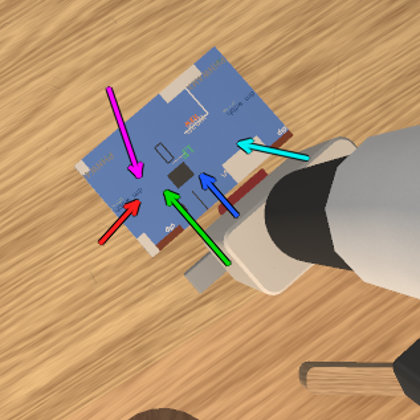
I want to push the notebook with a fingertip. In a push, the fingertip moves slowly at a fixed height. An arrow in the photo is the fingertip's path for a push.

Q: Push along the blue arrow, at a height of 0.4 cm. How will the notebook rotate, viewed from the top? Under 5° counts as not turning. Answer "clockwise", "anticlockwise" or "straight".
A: straight
